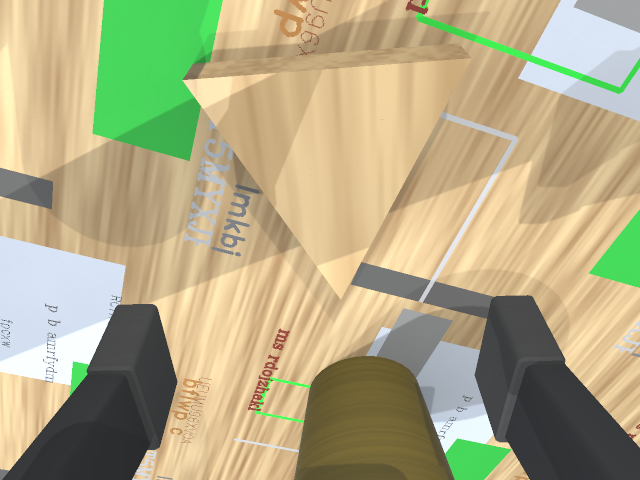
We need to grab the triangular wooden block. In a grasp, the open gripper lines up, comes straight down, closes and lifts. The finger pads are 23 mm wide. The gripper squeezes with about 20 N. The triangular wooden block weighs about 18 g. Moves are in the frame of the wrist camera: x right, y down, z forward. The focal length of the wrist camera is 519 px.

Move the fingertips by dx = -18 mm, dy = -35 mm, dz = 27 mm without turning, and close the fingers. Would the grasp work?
No

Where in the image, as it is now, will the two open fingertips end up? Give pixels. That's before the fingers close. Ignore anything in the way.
(133, 199) and (388, 193)
